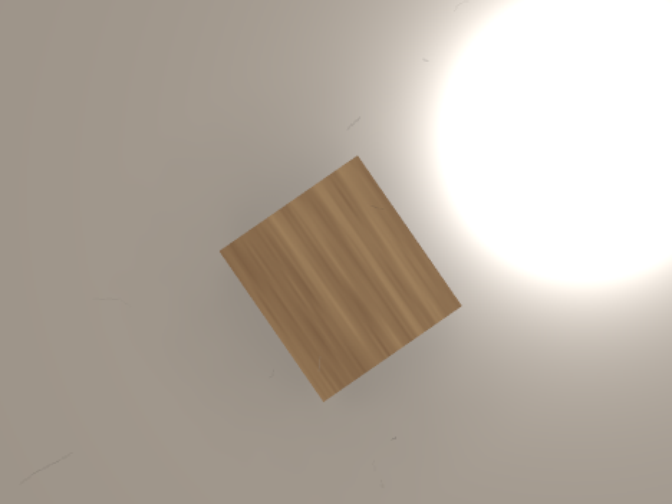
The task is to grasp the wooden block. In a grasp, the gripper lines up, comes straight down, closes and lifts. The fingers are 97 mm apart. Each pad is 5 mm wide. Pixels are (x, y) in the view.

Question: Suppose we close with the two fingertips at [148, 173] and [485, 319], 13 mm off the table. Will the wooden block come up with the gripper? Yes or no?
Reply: Yes
